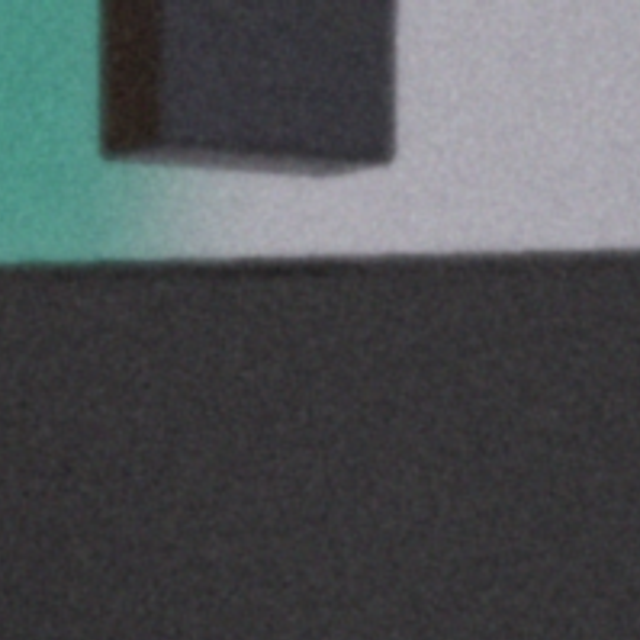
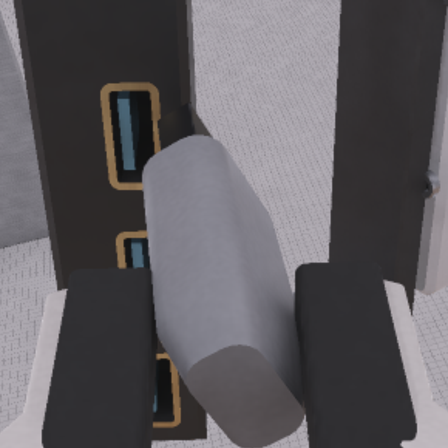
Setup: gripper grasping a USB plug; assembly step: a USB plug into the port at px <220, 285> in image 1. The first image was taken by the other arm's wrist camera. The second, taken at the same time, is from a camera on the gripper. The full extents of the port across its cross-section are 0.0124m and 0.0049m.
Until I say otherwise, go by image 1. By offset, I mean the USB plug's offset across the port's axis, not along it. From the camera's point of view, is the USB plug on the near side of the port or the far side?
The near side.

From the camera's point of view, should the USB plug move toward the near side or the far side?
Toward the far side.

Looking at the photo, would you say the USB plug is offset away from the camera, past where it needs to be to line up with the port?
No

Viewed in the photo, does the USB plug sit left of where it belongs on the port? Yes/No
No

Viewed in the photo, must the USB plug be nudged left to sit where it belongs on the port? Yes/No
Yes

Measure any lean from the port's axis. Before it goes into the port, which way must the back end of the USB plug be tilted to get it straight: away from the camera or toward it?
The back end must be tilted 5° away from the camera.

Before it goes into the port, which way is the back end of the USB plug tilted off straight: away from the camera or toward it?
The back end is tilted 5° toward the camera.

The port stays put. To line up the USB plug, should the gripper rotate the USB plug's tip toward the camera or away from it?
Rotate the tip 5° toward the camera.
